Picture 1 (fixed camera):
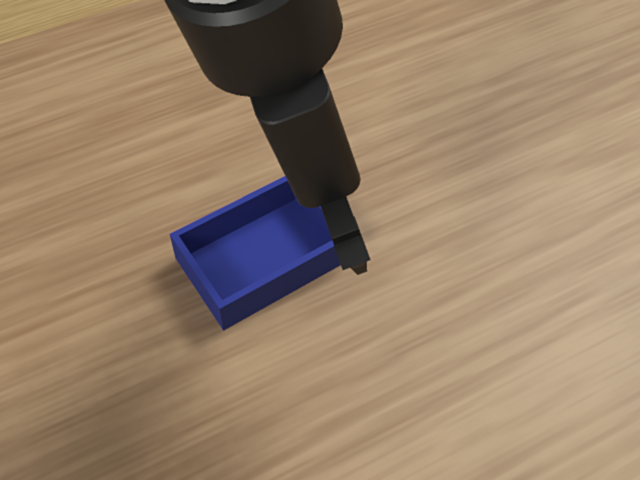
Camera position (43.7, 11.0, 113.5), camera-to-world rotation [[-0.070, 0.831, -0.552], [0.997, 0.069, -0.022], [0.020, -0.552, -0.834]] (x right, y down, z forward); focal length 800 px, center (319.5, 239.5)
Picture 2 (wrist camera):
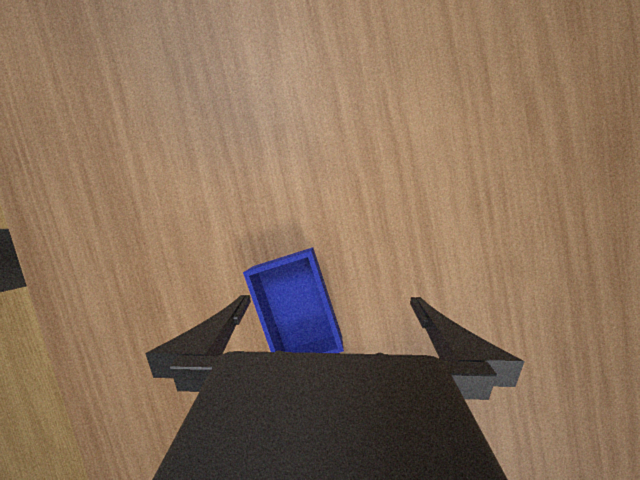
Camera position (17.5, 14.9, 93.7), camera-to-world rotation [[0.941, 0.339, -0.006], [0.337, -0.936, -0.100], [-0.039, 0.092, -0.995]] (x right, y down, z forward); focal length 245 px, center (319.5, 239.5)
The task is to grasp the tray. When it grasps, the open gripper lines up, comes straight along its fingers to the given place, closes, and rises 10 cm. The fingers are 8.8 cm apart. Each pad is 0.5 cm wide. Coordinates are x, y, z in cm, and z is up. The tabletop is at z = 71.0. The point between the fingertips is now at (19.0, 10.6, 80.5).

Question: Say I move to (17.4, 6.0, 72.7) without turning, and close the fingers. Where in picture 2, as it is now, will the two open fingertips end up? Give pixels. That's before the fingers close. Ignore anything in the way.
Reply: (245, 310) and (344, 312)

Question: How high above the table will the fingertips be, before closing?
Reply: 1.7 cm

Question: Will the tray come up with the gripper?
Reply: Yes

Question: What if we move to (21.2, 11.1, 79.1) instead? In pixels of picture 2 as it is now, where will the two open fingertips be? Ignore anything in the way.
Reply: (294, 296) and (440, 297)

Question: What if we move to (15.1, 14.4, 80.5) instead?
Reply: (205, 210) and (367, 210)

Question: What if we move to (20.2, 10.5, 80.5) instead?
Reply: (270, 308) and (430, 310)

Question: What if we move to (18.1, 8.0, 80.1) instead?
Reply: (224, 331) and (376, 334)
